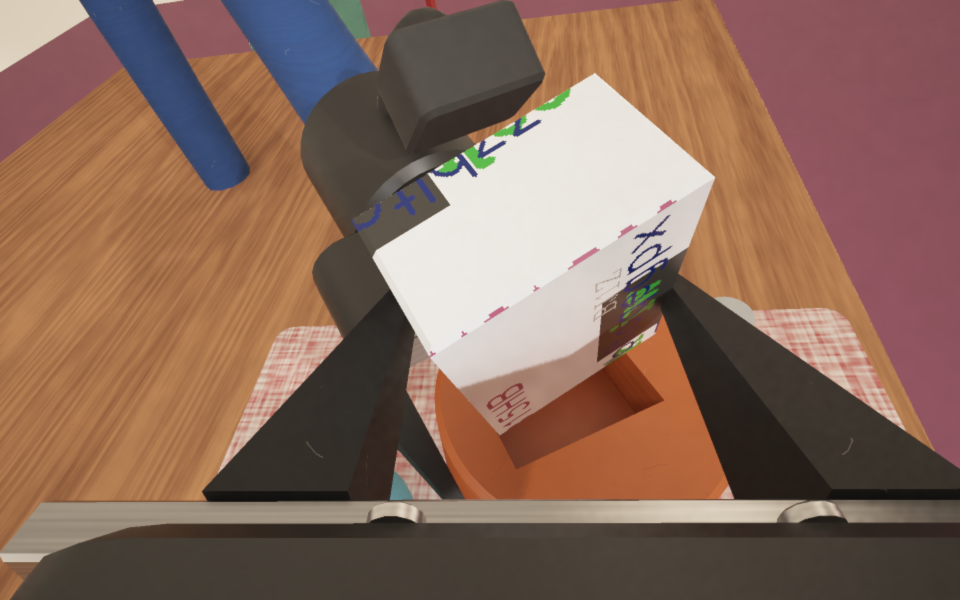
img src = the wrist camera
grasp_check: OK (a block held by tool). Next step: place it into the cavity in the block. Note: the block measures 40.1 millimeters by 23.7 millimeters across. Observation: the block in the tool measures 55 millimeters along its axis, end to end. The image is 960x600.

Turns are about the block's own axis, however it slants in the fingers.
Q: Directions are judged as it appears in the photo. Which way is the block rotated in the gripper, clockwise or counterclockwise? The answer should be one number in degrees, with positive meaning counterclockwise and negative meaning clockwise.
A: 30.6
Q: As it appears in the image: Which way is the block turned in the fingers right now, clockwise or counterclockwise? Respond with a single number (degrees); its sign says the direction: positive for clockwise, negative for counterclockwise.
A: -30.6
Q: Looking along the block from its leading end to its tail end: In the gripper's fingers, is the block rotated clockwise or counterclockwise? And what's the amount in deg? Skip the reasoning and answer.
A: 30.6° clockwise
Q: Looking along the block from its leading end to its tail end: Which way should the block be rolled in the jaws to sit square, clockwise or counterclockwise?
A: counterclockwise
